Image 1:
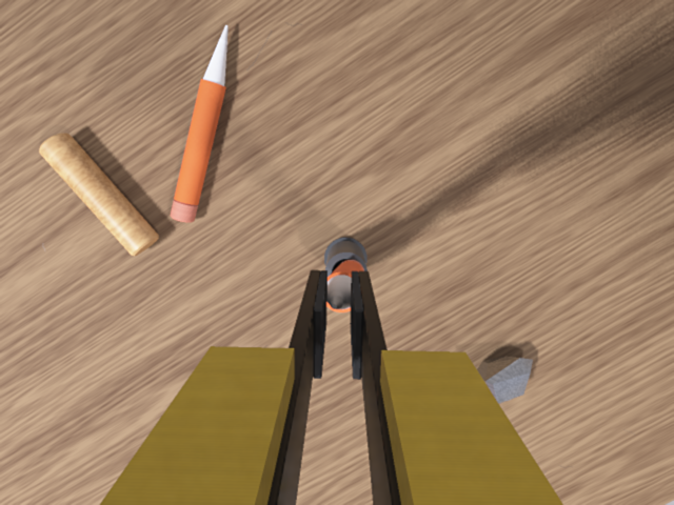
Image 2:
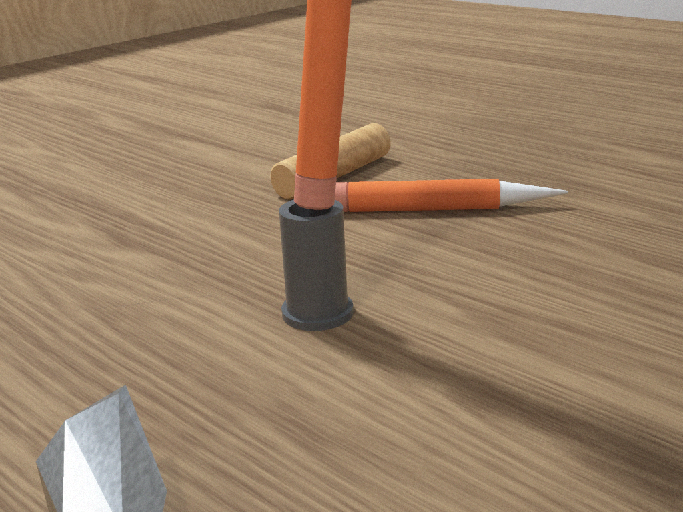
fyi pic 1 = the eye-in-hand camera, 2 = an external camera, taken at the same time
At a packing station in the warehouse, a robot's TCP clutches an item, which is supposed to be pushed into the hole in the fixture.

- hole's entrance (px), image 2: [311, 208]
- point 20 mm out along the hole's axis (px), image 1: [346, 282]
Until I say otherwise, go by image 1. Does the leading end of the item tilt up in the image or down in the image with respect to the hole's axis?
down
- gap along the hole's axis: 2.4 mm
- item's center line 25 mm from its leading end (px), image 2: [319, 136]
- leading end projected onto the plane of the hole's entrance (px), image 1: [351, 271]
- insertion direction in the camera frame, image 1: [0.01, -0.18, 0.98]
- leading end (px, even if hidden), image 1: [351, 272]
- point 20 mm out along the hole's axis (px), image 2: [307, 156]
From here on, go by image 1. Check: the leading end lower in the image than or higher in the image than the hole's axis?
higher
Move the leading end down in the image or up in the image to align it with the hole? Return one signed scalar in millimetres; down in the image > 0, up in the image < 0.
0.7
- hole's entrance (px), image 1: [346, 273]
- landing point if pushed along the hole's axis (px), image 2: [314, 210]
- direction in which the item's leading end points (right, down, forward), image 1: [0.07, -0.04, 1.00]
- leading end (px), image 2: [314, 204]
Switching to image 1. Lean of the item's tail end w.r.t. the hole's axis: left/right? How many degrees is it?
4 degrees left
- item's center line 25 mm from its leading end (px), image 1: [349, 277]
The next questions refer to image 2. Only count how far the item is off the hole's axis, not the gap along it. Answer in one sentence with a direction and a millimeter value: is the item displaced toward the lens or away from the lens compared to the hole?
It is displaced 2.4 mm toward the lens.
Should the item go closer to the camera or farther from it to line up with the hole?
Farther
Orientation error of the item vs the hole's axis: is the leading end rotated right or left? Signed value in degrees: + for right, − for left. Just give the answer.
-8
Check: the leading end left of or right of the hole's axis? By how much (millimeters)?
1.2 mm right
